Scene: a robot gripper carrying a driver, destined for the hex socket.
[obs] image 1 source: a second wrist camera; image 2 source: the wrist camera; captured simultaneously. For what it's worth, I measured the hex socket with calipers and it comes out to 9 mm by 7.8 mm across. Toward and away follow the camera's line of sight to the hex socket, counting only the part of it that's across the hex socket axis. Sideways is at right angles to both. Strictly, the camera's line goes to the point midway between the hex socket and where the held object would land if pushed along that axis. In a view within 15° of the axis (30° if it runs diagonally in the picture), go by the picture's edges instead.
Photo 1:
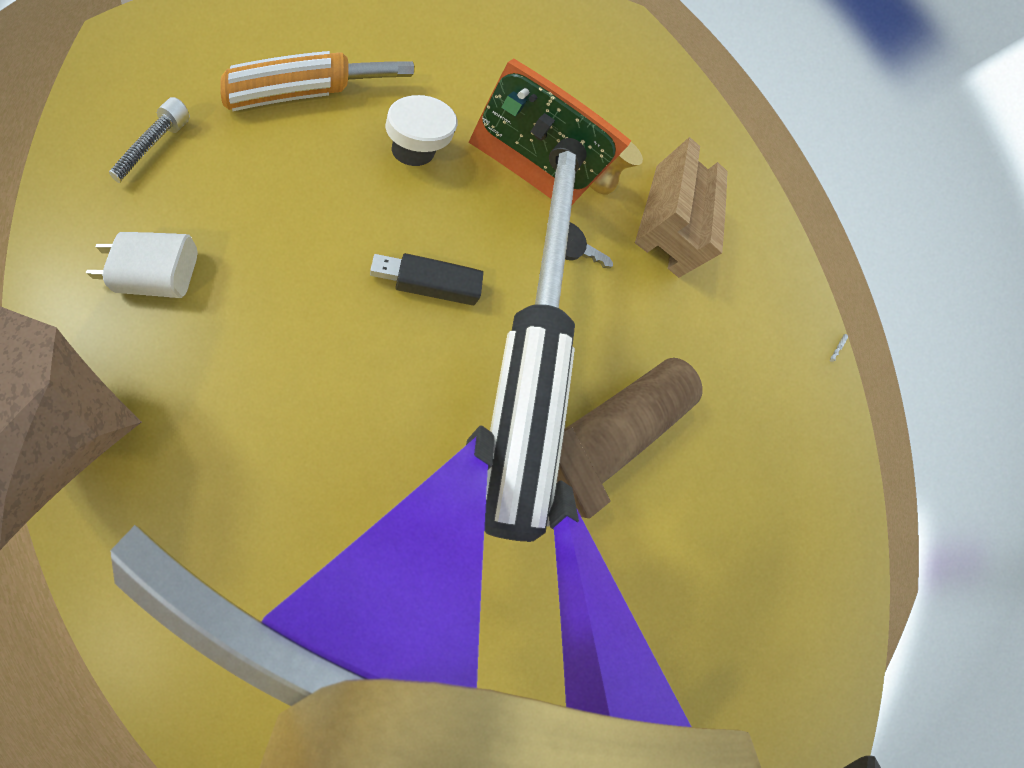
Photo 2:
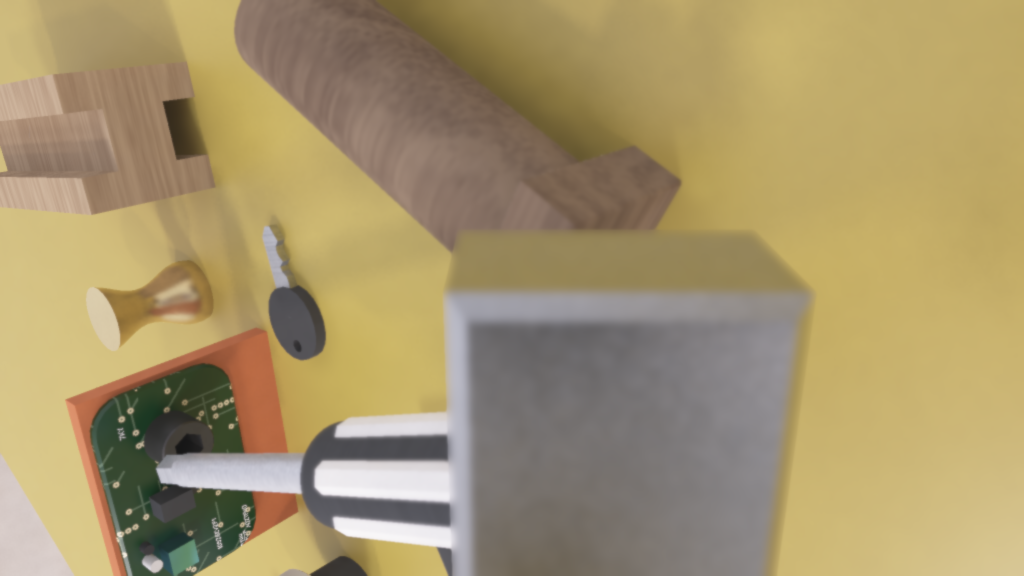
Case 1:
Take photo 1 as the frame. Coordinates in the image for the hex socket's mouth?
(563, 161)
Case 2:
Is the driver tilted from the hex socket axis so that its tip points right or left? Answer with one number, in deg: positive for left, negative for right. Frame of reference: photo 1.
+19
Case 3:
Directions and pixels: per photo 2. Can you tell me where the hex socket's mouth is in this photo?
(189, 447)
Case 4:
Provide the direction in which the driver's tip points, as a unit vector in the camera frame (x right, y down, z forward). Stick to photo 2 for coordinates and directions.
[-0.72, 0.15, 0.68]
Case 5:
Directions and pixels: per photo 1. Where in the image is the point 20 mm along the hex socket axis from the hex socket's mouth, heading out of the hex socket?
(546, 183)
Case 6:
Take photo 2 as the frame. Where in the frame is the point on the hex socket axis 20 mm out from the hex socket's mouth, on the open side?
(228, 470)
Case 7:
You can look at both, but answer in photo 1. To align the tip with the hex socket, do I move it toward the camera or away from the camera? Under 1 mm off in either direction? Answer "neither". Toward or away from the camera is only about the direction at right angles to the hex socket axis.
Away
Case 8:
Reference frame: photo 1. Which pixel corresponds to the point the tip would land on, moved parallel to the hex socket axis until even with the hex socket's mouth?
(572, 150)
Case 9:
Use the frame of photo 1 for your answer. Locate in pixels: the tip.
(567, 156)
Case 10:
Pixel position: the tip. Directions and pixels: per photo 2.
(170, 469)
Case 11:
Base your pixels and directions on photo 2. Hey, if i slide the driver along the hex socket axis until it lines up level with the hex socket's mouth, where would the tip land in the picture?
(158, 461)
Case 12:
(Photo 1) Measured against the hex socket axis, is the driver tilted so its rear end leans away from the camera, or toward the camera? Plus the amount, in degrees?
Away, 1°
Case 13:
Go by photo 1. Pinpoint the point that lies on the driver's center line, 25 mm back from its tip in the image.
(562, 196)
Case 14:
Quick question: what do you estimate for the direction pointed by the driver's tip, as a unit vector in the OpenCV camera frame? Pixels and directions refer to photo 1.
[0.16, -0.95, 0.28]
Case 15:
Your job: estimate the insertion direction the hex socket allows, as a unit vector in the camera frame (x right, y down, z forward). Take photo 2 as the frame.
[-0.77, -0.18, 0.61]
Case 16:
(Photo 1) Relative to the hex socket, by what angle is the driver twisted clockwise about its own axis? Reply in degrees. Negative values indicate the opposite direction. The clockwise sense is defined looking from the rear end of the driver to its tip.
+2
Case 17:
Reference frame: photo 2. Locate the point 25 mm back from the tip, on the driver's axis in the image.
(213, 470)
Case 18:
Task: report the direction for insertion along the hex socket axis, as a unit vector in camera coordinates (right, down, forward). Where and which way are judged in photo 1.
[0.45, -0.81, 0.38]
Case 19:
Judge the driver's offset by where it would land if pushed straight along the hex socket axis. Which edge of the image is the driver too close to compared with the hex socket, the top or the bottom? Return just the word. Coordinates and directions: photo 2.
bottom
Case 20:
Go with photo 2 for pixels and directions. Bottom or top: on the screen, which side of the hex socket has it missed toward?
bottom
